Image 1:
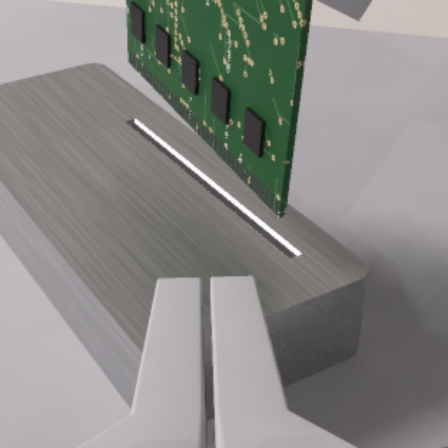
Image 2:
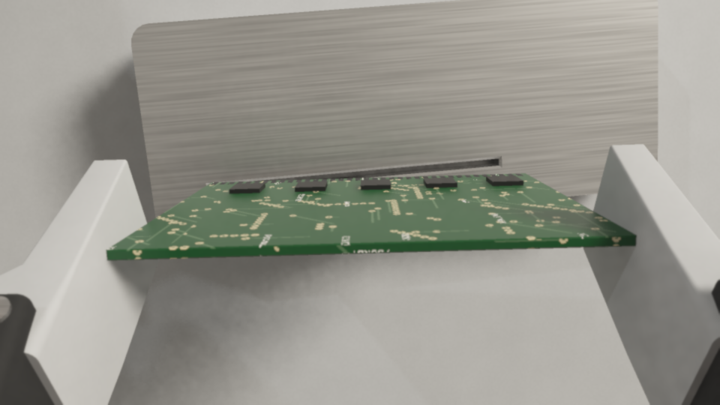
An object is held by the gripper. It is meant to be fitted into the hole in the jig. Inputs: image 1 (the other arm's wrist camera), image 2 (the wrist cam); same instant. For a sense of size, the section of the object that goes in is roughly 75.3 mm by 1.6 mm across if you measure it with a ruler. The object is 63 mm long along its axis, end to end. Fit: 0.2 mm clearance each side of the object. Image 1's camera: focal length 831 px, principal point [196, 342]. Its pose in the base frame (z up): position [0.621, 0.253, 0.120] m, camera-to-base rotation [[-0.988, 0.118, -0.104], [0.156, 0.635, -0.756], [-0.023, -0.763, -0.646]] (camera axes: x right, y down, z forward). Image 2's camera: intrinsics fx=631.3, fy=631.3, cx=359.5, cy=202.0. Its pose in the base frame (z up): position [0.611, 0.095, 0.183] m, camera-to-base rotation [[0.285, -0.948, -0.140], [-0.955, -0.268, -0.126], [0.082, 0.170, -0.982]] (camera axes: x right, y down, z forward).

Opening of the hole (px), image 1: [202, 179]
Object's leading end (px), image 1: [197, 130]
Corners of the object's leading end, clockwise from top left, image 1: [130, 65], [136, 64], [281, 212], [274, 214]
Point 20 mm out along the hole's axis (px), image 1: [200, 100]
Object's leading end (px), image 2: [367, 181]
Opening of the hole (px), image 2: [356, 175]
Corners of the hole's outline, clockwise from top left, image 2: [213, 184], [494, 159], [495, 166], [214, 192]
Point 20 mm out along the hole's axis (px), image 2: [363, 186]
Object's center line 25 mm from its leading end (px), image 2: [368, 199]
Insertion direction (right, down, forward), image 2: [-0.08, -0.17, 0.98]
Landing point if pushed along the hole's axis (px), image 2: [363, 174]
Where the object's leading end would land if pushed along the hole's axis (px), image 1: [198, 176]
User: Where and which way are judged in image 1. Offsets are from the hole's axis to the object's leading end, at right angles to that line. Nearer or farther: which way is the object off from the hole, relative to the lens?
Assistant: Farther
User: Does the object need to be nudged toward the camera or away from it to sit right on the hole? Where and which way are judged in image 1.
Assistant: Toward it
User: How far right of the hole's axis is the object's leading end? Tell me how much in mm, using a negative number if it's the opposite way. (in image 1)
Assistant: -0.9
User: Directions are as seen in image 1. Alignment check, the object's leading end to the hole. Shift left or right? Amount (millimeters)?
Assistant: 0.9 mm right
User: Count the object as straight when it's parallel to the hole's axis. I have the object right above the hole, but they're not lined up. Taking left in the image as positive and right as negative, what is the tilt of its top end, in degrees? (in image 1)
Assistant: -2.9°
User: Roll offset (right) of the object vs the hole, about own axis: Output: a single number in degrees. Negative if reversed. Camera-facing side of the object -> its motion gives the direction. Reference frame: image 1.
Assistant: -2.9
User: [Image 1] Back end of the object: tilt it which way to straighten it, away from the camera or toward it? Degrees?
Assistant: Away from the camera, 4.3°
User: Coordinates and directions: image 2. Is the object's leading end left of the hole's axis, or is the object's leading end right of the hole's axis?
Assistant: Right
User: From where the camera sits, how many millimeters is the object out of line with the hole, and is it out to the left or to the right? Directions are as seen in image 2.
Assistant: 1.8 mm, to the right
